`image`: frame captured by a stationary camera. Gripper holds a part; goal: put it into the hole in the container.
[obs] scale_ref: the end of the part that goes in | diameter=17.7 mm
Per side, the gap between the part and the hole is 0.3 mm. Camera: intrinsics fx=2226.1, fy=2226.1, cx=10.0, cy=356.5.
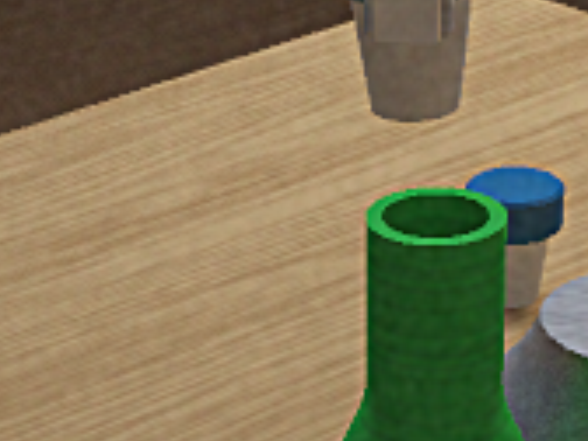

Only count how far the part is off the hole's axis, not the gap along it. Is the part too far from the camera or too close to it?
Too close to the camera, by 25.8 mm.
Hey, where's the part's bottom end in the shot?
(415, 106)
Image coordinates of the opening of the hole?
(435, 215)
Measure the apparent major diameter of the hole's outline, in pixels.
109
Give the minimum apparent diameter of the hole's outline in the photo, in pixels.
45
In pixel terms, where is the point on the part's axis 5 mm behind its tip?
(414, 75)
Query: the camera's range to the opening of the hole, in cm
38.7 cm
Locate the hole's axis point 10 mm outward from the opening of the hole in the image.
(436, 161)
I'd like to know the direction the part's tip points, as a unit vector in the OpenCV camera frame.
[0.12, 0.89, 0.44]
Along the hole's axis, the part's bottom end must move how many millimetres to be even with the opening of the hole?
30.5 mm
